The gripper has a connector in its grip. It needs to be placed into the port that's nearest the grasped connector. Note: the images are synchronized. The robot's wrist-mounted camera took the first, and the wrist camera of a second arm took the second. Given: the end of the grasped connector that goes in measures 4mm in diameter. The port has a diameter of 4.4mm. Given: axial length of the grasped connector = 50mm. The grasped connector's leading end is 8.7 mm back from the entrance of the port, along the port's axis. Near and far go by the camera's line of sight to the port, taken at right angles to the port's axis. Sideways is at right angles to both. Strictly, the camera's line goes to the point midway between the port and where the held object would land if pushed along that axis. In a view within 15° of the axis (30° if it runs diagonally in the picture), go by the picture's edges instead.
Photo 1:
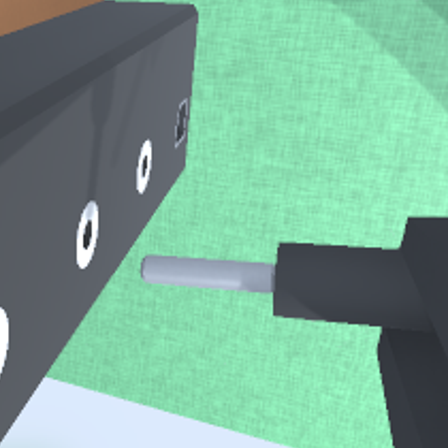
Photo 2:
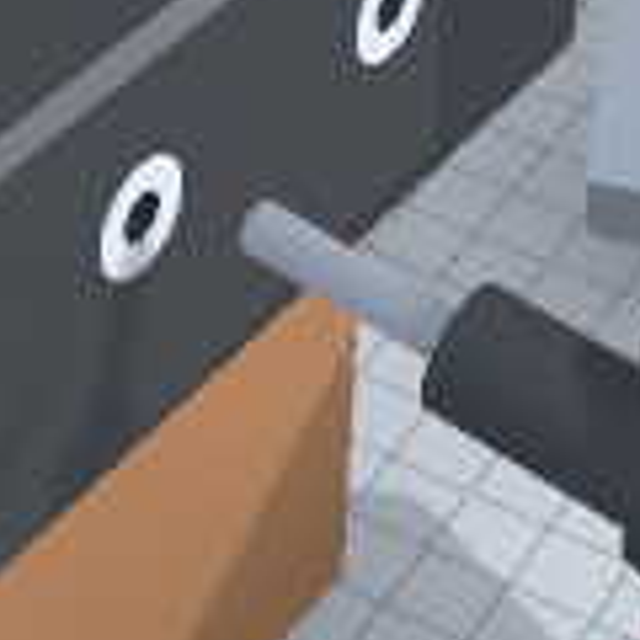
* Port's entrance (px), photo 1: (87, 234)
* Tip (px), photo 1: (142, 268)
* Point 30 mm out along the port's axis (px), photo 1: (306, 269)
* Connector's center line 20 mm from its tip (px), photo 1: (292, 280)
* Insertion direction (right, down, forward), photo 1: [-0.93, -0.16, 0.33]
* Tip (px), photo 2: (250, 221)
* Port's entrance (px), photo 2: (141, 217)
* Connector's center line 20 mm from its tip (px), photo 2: (485, 360)
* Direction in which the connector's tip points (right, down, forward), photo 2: [-0.79, -0.38, 0.48]
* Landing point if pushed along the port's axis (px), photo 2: (153, 173)
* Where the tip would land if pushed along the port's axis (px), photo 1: (83, 258)

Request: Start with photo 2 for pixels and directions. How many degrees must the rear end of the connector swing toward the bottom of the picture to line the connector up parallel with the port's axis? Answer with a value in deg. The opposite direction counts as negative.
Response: -4

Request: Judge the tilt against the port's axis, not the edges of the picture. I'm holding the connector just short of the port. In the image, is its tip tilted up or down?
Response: Up

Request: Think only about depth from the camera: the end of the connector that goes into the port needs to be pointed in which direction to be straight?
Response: Away from the camera

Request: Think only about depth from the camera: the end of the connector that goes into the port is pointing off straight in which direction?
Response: Toward the camera
